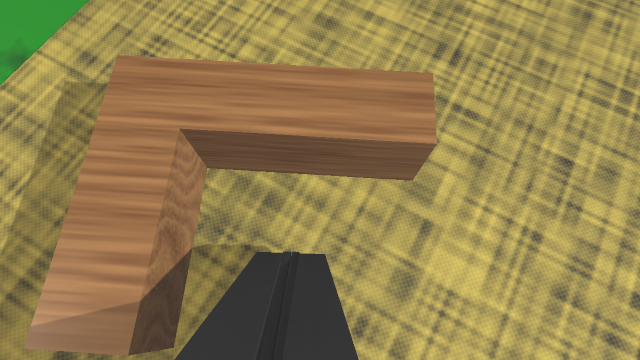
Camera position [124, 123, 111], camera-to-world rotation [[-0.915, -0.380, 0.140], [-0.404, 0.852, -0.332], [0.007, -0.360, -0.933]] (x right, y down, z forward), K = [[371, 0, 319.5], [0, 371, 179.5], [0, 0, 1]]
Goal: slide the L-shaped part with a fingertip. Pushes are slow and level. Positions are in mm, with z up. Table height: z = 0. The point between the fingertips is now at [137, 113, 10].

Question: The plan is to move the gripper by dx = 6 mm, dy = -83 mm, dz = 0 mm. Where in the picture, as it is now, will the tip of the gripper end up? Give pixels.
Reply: [379, 37]

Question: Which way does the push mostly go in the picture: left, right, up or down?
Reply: up

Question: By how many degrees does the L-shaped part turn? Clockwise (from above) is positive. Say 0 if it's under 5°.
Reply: -40
